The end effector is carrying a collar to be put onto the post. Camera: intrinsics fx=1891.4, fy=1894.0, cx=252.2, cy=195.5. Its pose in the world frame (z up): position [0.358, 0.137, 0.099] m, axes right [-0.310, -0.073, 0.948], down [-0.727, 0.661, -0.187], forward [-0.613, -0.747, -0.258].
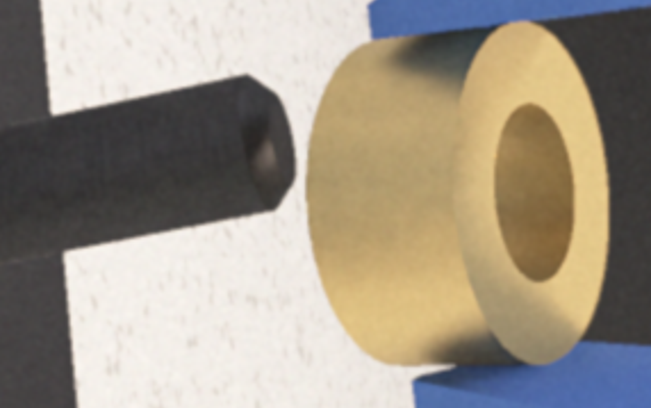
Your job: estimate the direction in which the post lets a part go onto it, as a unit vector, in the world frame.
[0.00, 0.00, -1.00]
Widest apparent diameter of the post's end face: 96 px
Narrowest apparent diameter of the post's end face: 23 px
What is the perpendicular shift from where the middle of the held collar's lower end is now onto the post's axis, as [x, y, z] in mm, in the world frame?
[4.2, -6.5, 0.0]
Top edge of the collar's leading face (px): [375, 39]
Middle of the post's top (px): [282, 138]
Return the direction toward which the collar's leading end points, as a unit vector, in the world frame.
[-0.14, -0.33, -0.93]
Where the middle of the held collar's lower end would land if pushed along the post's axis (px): [292, 221]
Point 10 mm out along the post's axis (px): [392, 115]
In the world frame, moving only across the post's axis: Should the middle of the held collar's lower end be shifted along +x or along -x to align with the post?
+x
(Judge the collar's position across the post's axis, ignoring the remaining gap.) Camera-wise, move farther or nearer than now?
Farther
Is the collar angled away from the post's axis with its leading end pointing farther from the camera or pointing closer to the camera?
Farther
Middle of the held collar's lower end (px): [393, 202]
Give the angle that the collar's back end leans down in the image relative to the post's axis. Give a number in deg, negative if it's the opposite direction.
6
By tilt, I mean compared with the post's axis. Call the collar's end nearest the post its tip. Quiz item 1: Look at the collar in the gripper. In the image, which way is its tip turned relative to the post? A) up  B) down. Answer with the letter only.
A
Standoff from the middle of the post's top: 9.1 mm
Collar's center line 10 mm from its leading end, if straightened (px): [507, 180]
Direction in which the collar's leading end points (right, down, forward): [-0.82, 0.06, 0.57]
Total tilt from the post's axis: 21 degrees
